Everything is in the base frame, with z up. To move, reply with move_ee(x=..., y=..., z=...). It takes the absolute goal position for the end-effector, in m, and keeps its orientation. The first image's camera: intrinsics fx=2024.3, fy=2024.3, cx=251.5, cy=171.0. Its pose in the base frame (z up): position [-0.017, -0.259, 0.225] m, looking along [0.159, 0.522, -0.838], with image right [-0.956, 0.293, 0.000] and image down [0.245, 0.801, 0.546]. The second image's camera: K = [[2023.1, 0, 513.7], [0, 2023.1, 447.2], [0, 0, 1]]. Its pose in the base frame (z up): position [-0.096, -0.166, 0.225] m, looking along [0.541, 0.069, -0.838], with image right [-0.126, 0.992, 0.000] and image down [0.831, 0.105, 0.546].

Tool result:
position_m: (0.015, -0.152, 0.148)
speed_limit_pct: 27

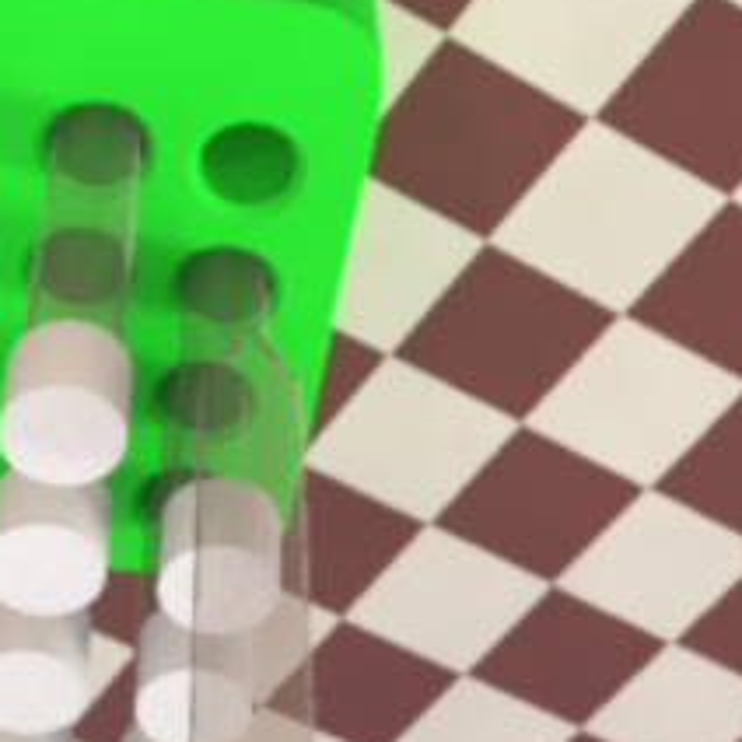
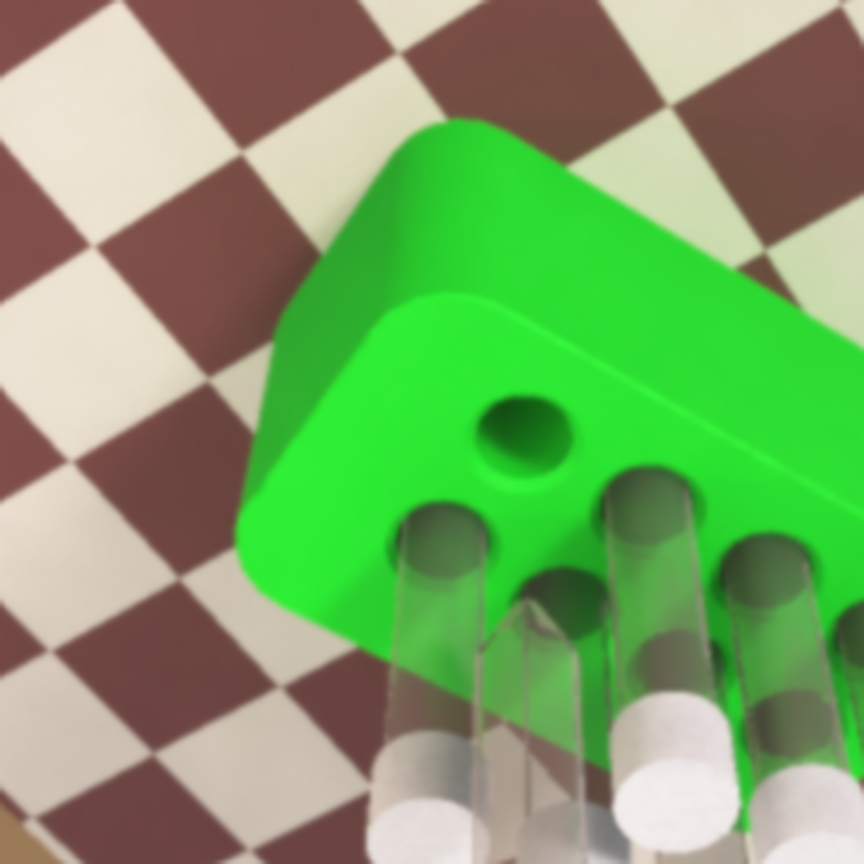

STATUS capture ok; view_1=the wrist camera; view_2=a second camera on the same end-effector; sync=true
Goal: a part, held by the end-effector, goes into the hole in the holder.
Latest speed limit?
27%

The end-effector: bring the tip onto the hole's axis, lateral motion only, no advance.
move_ee(x=0.015, y=-0.152, z=0.148)

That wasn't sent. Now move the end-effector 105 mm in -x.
move_ee(x=-0.090, y=-0.152, z=0.148)
